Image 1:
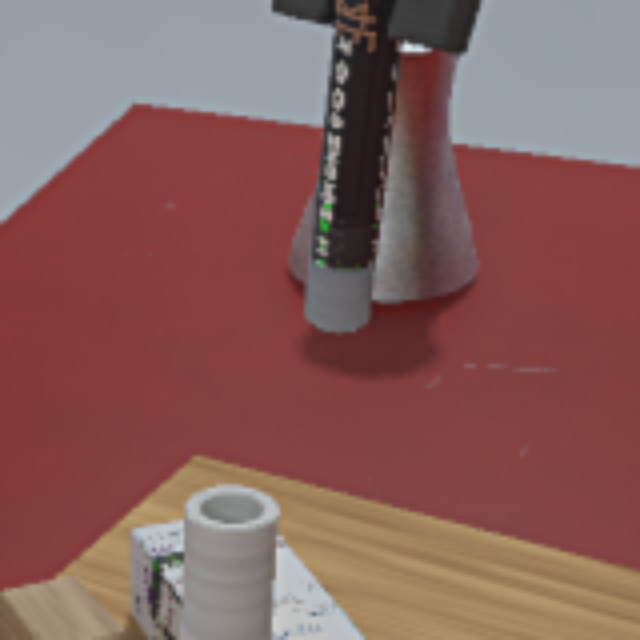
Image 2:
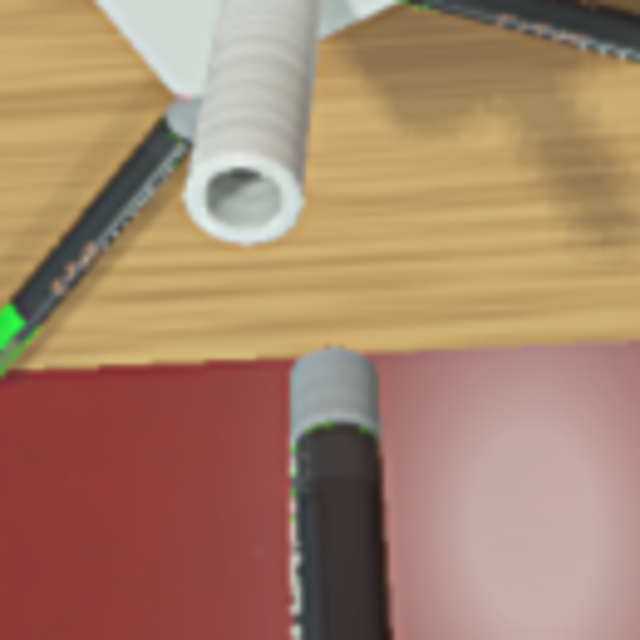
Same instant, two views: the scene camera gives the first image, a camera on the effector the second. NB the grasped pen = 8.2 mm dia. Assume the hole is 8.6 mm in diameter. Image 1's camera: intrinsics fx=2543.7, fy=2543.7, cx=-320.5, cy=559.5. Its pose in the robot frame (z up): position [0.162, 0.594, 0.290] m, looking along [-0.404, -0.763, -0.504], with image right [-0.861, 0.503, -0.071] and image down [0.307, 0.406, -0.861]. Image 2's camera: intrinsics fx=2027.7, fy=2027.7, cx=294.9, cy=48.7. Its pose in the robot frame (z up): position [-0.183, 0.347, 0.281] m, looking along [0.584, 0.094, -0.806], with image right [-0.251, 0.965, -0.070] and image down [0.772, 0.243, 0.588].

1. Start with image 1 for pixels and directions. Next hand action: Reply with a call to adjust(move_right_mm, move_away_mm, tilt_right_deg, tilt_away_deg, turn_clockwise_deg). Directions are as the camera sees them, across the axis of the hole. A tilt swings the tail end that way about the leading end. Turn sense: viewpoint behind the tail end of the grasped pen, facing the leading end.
adjust(-12.0, 1.9, -2, 5, 0)
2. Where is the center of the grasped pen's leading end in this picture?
[335, 320]
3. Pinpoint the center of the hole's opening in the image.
[231, 506]
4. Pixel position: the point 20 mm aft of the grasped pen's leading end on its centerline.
[352, 180]
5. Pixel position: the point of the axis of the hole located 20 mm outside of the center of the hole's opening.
[237, 373]
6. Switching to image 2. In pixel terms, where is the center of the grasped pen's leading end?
[333, 369]
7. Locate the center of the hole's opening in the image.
[243, 201]
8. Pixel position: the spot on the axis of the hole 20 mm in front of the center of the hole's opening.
[224, 333]
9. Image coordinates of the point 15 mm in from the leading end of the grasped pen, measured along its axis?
[338, 499]
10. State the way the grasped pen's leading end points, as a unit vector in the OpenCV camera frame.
[-0.01, -0.63, 0.77]
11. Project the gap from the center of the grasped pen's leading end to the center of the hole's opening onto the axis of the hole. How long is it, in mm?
29.0 mm
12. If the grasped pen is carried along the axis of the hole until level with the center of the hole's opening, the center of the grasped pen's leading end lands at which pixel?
[348, 171]
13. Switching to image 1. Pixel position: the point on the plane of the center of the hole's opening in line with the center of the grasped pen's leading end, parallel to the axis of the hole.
[322, 518]
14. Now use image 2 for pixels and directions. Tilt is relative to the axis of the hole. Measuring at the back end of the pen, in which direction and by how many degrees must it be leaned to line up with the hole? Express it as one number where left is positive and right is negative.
+5°
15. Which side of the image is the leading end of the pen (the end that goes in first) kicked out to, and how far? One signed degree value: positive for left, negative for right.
5°
